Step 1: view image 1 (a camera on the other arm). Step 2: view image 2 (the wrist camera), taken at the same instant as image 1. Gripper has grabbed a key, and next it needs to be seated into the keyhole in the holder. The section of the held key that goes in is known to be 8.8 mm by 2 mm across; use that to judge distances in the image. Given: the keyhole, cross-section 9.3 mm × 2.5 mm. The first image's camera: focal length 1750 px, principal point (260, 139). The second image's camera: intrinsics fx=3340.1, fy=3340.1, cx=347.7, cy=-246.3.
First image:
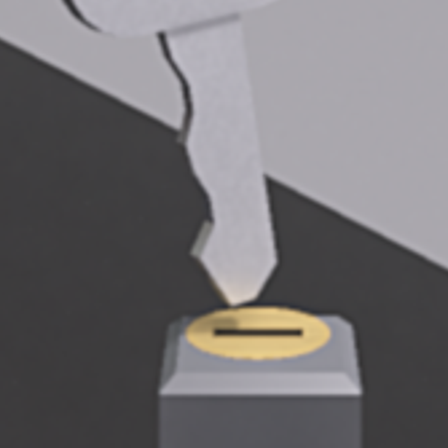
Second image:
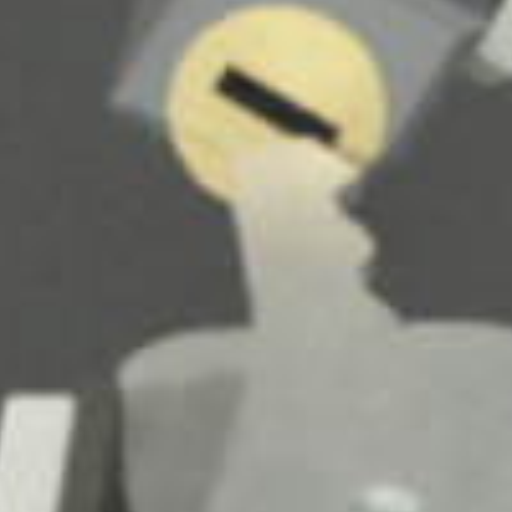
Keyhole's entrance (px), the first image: (258, 332)
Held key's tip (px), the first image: (238, 299)
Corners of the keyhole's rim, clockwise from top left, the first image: (213, 328), (302, 328), (303, 337), (212, 337)
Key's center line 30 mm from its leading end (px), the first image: (194, 14)
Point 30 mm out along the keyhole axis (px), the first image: (257, 45)
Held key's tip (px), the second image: (291, 153)
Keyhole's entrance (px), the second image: (277, 109)
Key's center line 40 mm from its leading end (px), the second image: (357, 433)
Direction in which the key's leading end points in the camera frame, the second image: [-0.11, -0.28, 0.95]
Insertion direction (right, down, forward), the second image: [0.02, -0.22, 0.98]
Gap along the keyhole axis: 3 mm
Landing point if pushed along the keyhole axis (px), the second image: (292, 137)
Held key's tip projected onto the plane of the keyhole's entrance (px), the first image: (239, 329)
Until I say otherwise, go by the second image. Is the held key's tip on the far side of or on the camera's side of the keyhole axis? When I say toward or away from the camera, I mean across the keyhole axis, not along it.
Far side
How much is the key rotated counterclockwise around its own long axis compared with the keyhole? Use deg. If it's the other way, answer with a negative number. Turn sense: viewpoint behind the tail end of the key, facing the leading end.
30
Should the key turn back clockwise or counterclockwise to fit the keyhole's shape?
clockwise
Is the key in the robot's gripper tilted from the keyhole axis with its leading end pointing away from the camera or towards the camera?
Towards
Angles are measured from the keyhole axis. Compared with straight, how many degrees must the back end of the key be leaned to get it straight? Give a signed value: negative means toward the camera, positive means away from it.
-3°
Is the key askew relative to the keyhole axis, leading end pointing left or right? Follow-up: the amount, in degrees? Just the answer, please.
Left, 8°
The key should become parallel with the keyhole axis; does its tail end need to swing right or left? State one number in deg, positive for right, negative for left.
-8
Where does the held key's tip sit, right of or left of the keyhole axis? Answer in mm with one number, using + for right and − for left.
1
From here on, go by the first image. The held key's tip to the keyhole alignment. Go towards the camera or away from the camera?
Towards
